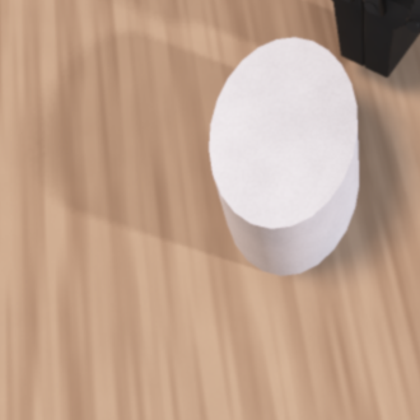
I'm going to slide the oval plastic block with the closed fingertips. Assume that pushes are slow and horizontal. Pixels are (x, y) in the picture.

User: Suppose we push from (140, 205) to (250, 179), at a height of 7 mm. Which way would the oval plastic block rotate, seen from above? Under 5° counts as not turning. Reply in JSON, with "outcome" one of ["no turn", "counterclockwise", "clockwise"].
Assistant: {"outcome": "no turn"}
